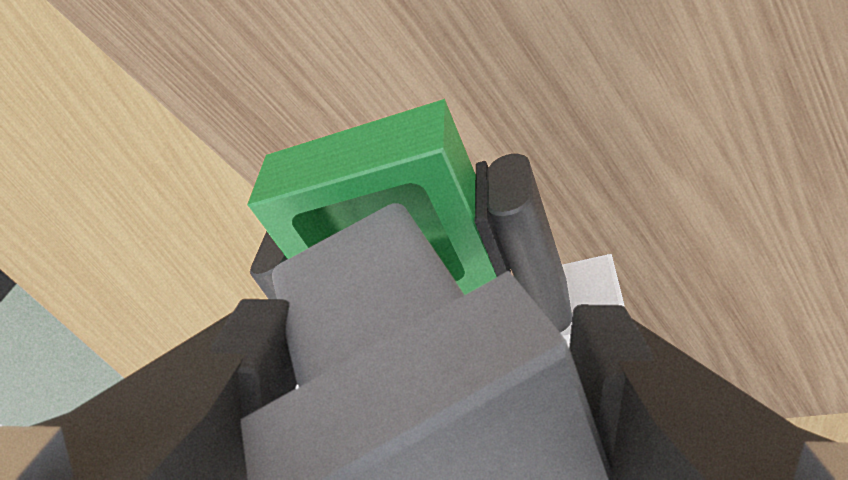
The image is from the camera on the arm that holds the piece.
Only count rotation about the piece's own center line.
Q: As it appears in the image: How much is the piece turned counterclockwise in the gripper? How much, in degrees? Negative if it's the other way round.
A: 22
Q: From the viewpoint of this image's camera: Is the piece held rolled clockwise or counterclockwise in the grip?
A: Counterclockwise
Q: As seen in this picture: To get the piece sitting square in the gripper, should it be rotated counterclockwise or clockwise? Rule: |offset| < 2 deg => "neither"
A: Clockwise
